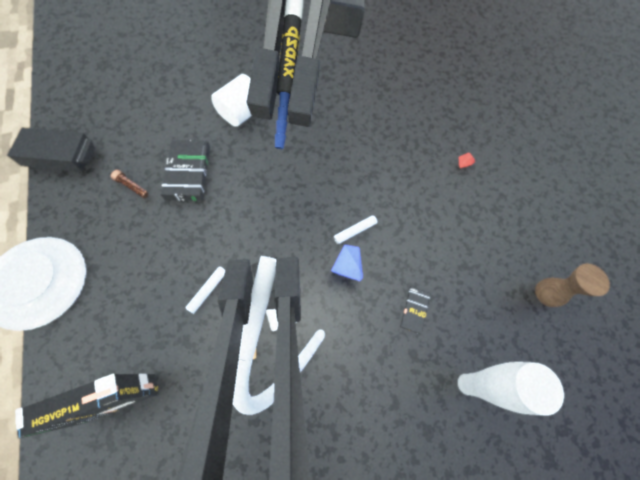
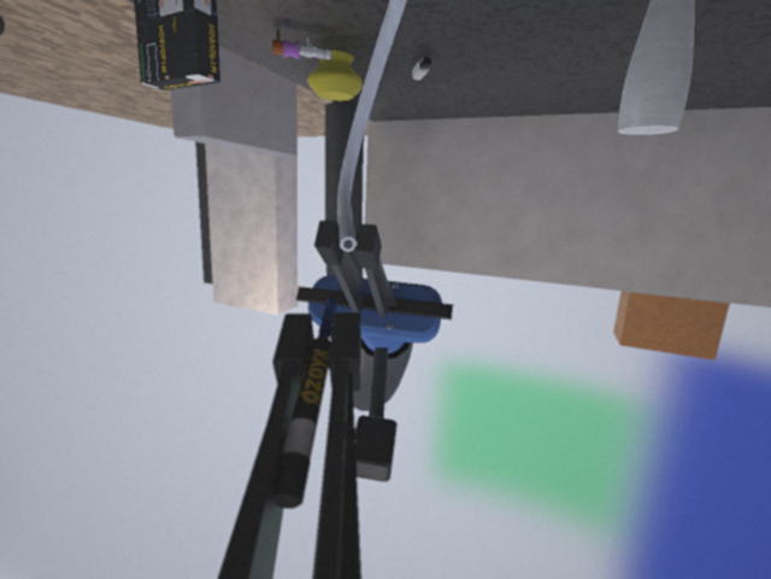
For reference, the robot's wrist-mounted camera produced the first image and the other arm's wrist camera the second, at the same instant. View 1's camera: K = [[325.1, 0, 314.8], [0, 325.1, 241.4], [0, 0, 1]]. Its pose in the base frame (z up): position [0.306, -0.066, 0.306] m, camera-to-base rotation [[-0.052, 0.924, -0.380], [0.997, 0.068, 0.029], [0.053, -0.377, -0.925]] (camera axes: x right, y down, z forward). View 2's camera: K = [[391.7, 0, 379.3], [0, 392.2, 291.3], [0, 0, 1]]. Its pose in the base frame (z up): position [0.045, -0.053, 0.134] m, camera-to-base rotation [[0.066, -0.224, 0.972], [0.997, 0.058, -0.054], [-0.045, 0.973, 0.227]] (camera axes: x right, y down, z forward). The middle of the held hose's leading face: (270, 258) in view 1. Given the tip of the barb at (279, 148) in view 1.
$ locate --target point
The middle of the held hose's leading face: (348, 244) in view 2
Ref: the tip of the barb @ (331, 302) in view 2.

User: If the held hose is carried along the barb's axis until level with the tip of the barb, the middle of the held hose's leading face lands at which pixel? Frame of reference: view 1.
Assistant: (282, 147)
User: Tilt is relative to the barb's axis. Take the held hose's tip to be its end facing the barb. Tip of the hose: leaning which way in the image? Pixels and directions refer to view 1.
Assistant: Right
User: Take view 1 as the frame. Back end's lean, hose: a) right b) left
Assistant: b
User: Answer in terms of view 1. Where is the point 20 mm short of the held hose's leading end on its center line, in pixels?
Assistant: (259, 298)
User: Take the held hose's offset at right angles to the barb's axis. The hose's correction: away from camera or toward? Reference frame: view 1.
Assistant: Away from the camera.
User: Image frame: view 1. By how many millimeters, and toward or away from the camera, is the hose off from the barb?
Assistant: 1.6 mm toward the camera.
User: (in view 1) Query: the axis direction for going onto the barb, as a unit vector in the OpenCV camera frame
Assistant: [0.11, -0.99, -0.01]
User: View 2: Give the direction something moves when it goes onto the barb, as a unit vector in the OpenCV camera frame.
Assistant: [-0.04, 0.59, -0.81]
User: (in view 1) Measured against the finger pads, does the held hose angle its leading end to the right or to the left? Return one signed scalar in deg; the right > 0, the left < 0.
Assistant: 17.8
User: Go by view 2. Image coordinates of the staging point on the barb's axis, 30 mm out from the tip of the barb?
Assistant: (340, 264)
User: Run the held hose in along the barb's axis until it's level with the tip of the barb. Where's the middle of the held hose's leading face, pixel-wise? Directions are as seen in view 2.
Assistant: (335, 304)
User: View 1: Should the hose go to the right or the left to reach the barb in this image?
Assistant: The left
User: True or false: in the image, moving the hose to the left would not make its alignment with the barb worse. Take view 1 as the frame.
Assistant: True
